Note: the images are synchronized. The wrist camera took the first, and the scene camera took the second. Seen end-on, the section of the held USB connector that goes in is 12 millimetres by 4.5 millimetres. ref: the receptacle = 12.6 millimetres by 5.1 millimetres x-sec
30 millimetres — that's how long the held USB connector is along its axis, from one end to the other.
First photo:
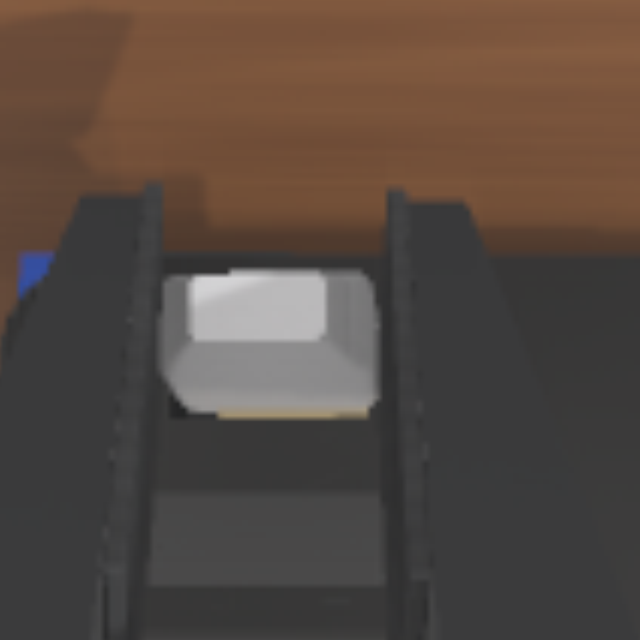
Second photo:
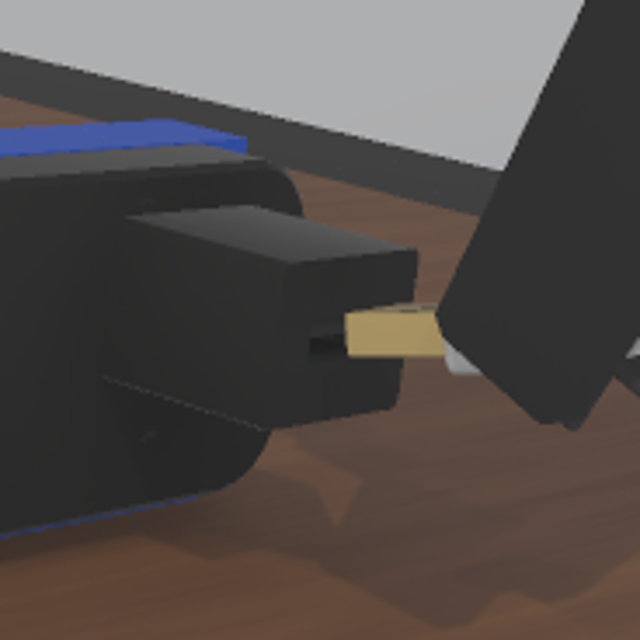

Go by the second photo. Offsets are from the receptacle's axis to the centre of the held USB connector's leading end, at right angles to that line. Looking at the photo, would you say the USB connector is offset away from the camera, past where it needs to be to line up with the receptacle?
No
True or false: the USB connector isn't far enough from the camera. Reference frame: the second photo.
True
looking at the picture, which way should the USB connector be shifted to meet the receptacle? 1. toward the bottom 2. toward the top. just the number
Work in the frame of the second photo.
1
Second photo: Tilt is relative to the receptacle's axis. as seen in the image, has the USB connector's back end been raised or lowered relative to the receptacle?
it's been raised.
